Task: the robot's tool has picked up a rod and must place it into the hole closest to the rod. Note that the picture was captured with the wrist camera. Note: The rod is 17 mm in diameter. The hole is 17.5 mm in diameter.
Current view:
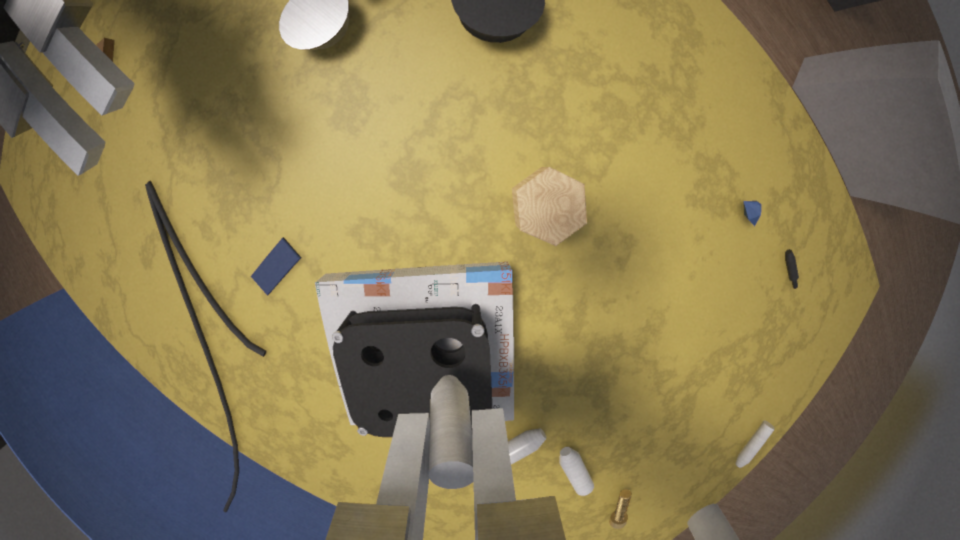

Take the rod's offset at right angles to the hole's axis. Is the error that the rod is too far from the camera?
Yes
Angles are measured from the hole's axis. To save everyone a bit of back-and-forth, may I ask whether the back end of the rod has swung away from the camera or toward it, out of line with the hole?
Away
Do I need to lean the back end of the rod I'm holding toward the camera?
Yes.
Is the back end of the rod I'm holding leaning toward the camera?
No.
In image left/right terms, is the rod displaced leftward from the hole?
No
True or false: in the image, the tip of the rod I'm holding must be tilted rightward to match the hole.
True
